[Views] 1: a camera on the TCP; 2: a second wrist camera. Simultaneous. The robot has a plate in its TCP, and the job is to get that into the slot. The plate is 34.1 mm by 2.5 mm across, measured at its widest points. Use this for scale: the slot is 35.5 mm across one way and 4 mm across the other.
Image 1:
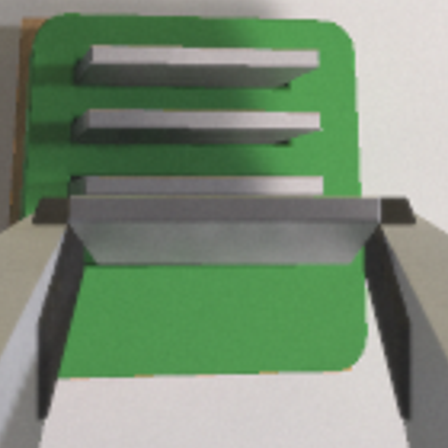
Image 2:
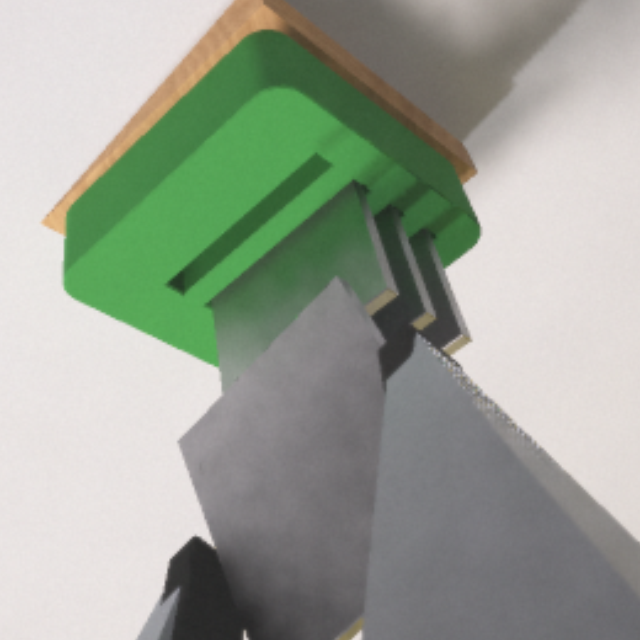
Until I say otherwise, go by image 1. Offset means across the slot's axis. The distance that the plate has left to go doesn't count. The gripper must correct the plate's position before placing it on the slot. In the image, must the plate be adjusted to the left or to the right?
To the left

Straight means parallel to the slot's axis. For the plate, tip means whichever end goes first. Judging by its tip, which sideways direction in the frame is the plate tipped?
Right

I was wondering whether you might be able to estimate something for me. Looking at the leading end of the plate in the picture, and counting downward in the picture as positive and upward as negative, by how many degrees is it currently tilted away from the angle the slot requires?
+8°

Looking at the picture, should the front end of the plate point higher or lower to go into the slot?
higher

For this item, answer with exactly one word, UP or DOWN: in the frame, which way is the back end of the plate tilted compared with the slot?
UP
